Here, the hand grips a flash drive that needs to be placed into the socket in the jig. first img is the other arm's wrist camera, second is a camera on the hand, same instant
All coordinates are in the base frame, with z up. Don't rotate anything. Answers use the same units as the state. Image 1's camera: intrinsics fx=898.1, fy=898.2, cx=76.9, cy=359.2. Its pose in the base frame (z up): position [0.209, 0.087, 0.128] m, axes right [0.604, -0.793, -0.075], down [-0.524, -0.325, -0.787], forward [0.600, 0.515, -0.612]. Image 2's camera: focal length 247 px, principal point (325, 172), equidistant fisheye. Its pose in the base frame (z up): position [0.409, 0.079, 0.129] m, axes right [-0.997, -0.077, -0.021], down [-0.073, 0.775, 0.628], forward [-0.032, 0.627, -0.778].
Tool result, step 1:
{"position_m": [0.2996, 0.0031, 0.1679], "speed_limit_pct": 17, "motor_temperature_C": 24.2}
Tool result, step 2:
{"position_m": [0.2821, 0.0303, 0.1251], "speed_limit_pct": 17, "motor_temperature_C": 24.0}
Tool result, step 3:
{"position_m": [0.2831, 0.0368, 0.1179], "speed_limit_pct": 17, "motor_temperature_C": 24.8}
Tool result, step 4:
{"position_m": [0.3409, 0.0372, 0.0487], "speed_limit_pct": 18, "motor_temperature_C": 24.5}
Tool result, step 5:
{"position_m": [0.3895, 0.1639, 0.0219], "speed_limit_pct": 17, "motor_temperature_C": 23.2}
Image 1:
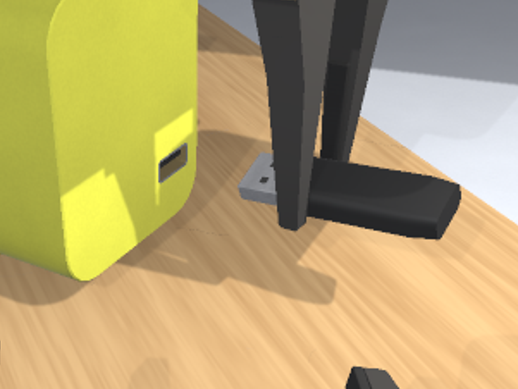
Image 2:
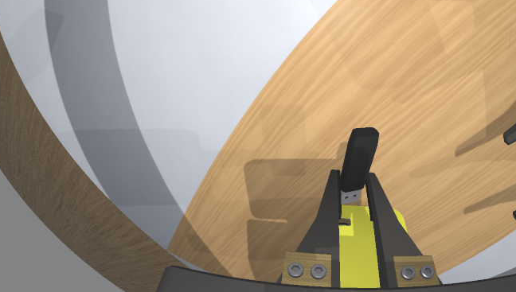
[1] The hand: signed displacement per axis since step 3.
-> [0.1064, 0.1271, -0.0960]
